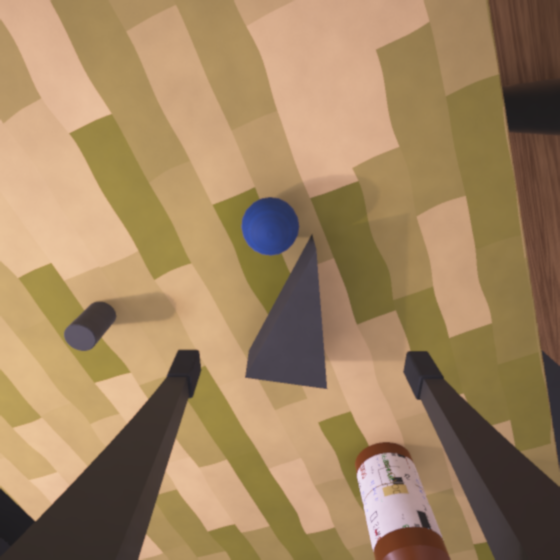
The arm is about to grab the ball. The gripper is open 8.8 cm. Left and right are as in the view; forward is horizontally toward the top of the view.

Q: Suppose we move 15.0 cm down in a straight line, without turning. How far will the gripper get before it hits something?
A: All the way
